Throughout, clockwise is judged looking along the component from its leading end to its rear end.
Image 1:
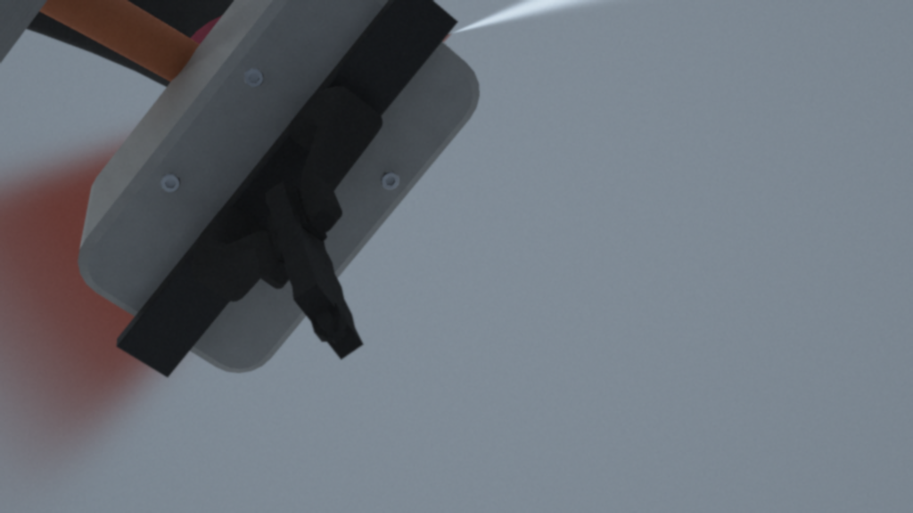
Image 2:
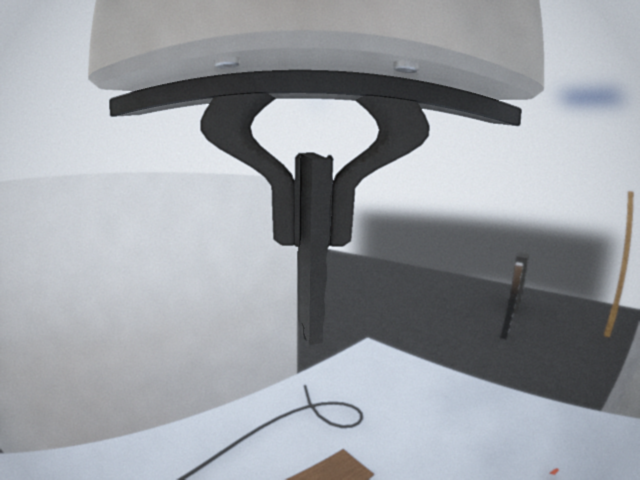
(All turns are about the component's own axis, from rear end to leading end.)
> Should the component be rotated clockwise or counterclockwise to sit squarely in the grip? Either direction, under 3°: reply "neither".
Counterclockwise
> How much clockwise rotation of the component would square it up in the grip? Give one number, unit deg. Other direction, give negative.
-17.2
